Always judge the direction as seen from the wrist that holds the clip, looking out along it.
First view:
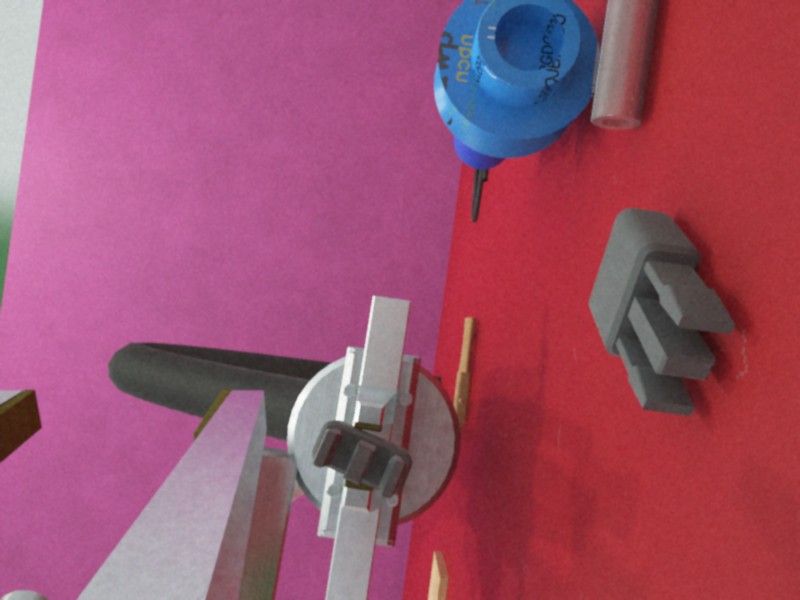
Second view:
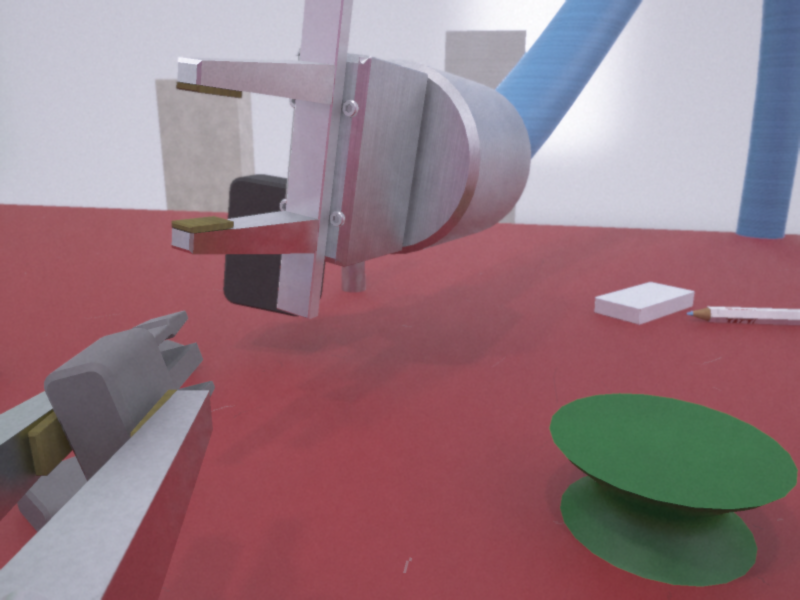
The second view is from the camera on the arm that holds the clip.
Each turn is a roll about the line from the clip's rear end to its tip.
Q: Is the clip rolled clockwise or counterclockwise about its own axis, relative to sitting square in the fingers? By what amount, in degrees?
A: 15° counterclockwise

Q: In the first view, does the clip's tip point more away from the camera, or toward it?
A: Toward

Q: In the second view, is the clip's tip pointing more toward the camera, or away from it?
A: Away

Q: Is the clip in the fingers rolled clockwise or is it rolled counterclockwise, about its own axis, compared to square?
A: Counterclockwise
